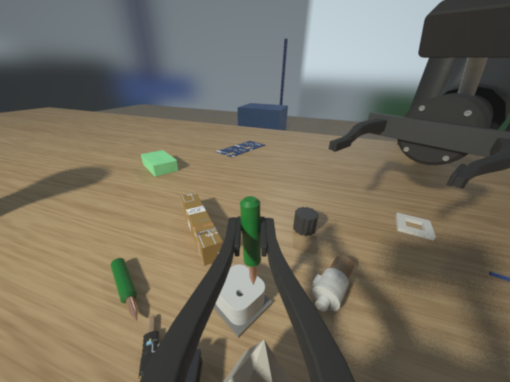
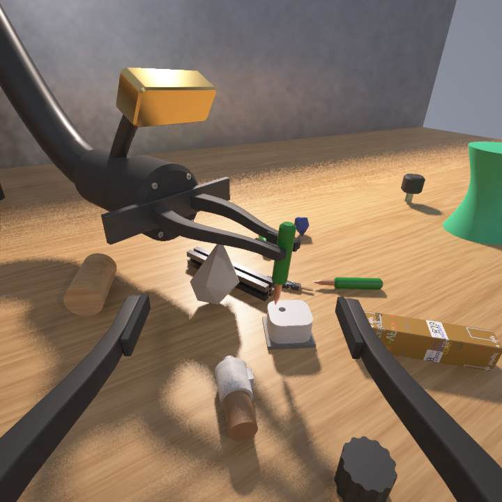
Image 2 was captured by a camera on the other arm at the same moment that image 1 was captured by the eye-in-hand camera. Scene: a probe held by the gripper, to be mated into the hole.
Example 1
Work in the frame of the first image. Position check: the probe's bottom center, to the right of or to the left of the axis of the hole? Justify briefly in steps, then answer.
Bottom at [253, 284], hole at [240, 292]
Gap along the axis ≈ 9.5 mm
Pushed straight in, it lands at [253, 293]
Its miss has a component of 13.0 px right
Scale that way ≈ 1.49 px/mm
Offset = 13.0 / 1.49 = 8.7 mm
So: Right
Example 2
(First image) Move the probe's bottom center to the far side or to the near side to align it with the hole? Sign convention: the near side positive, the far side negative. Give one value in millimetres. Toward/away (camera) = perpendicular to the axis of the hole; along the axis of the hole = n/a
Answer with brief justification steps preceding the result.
The first image: bottom at [253, 284], hole at [240, 292]
The second image: bottom at [275, 304], hole at [282, 309]
Let g be the gap along the axis, d the offset away from the first image's camera, and s the offset to the right in the first image
s ≈ 8.8 mm
In the first image it looks 4.4 mm out along the axis: 0.58 g + 0.82 d - 0.04 s = 4.4
In the second image it looks 2.9 mm out along the axis: 0.78 g - 0.31 d - 0.54 s = 2.9
Solving: g = 9.5 mm, d = -0.9 mm
So: -0.9
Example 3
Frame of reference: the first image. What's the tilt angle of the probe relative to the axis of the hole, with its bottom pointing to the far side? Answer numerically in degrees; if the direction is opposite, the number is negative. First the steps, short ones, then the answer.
If it were straight, the probe would be seen about 37° from end-on
It's seen about 40° from end-on
Its upper end leans 40 - 37 = 3° to the far side, so its bottom points to the near side
So: -3
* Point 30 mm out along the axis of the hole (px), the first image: [239, 261]
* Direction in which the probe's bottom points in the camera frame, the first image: [0.02, 0.89, 0.45]
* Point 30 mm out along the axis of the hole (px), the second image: [285, 275]
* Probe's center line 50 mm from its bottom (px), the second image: [285, 242]
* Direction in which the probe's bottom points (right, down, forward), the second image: [-0.09, 0.87, 0.49]
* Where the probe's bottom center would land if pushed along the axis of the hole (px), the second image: [274, 314]
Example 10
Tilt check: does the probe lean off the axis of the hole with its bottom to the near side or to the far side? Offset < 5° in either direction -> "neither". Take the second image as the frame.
neither
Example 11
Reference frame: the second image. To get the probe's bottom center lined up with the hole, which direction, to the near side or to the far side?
Far side
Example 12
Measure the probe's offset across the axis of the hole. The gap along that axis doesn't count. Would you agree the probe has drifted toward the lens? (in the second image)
Yes
